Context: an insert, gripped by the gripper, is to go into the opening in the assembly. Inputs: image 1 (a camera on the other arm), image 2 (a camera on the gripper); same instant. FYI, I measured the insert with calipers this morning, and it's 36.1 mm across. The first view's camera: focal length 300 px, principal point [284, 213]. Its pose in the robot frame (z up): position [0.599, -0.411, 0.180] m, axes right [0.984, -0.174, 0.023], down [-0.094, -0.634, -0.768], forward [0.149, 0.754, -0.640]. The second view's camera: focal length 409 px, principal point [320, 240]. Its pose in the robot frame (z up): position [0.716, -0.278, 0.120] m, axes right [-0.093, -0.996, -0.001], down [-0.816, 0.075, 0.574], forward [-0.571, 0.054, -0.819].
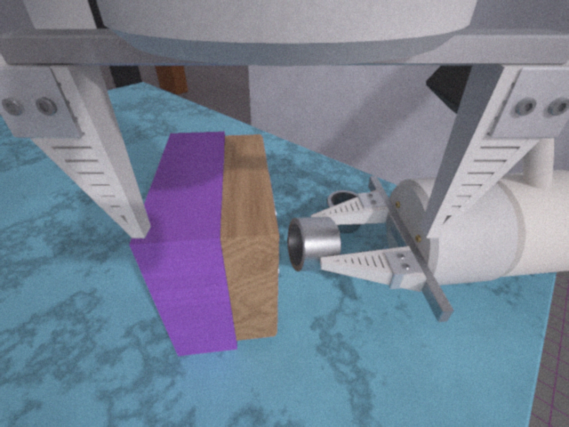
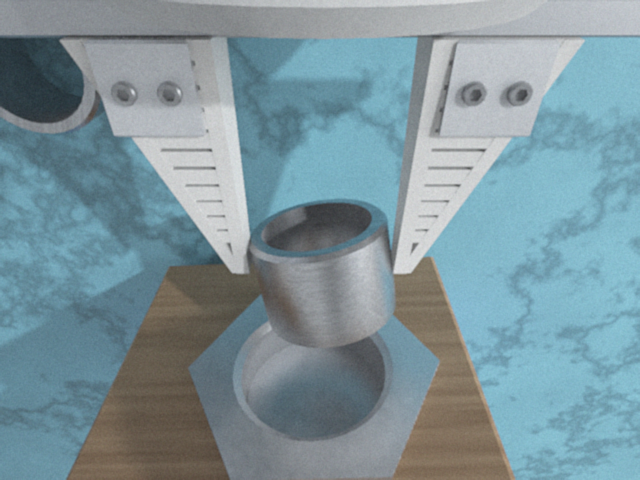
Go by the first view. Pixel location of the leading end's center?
[295, 244]
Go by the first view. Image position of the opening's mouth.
[272, 230]
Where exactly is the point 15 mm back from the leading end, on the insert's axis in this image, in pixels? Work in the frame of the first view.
[316, 243]
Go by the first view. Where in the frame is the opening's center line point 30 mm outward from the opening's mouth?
[317, 227]
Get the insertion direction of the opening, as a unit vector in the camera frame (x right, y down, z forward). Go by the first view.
[-0.99, 0.07, -0.11]
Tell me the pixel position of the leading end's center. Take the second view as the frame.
[331, 303]
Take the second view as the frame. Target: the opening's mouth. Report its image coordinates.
[312, 364]
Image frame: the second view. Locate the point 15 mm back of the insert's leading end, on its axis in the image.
[322, 257]
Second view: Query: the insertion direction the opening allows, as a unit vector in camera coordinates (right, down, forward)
[0.05, 0.82, 0.57]
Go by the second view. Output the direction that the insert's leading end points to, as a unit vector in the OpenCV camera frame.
[0.17, 0.88, 0.44]
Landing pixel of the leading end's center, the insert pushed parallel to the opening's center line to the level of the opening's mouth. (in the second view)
[332, 339]
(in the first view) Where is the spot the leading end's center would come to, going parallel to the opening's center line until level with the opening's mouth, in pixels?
[273, 246]
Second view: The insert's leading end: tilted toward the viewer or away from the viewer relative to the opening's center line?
toward
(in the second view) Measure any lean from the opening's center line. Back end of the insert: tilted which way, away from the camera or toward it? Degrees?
Away from the camera, 9°
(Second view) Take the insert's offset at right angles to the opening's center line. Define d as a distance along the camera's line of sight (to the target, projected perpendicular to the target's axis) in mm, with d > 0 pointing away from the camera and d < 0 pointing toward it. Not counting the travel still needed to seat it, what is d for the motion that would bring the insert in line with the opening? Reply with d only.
-8.5
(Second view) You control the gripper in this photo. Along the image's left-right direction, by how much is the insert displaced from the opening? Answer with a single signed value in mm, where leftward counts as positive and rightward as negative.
-6.4 mm
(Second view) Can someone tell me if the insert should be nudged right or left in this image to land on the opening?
It should be nudged left.
